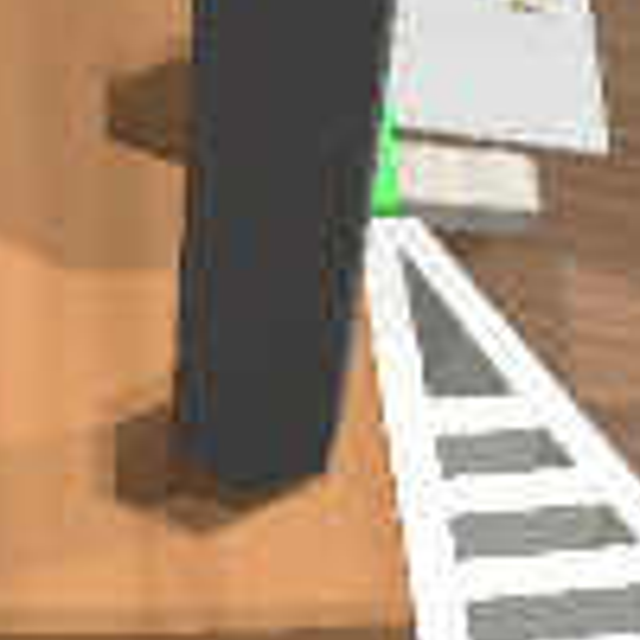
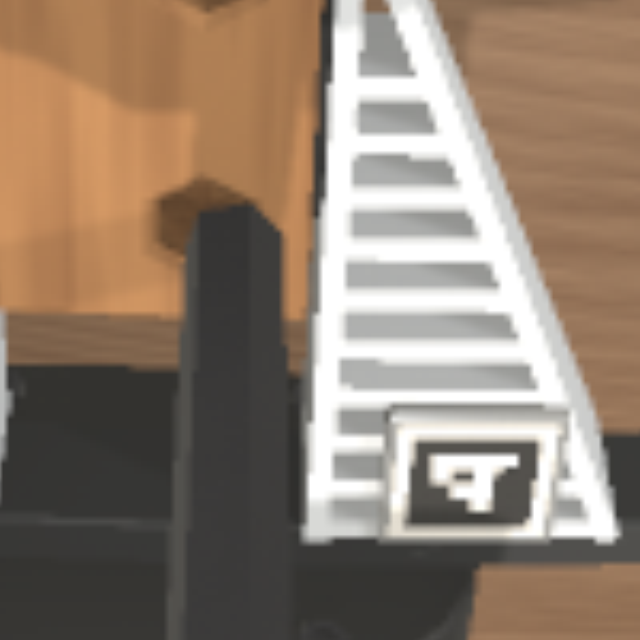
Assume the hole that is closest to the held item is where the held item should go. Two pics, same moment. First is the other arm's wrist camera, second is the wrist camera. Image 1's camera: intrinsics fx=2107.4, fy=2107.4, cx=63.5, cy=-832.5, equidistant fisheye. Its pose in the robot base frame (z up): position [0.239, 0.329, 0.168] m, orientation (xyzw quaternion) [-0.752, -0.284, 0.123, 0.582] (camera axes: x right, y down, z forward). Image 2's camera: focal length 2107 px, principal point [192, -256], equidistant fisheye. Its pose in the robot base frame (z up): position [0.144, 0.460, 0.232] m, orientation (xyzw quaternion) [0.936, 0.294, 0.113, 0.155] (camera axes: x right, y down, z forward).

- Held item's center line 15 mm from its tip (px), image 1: [278, 221]
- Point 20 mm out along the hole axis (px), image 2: [196, 383]
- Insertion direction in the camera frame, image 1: [0.00, 0.95, 0.32]
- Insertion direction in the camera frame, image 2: [0.03, -0.38, 0.92]
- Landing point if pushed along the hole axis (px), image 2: [234, 230]
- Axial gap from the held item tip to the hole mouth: 1.1 mm
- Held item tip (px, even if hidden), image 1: [257, 432]
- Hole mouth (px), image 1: [197, 447]

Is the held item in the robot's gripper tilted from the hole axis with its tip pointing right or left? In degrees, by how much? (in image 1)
0.0°
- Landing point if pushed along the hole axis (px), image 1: [256, 446]
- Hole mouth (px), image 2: [201, 229]
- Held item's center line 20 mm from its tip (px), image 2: [232, 393]
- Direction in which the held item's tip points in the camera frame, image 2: [0.03, -0.38, 0.92]
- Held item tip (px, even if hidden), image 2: [234, 238]

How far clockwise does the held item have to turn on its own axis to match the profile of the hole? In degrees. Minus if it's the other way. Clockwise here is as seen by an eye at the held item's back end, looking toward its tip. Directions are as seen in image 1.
-16.4

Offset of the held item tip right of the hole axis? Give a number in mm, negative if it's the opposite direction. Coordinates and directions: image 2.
+2.7

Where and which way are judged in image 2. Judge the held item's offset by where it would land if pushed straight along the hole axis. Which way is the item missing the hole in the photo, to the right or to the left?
It's missing it to the right.
